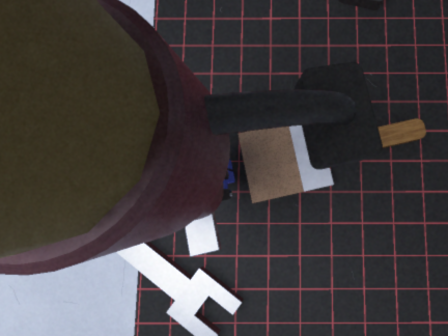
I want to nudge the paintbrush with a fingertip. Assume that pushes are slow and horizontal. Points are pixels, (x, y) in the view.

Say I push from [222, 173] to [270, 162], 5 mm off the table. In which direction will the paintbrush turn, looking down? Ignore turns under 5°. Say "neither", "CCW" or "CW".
neither
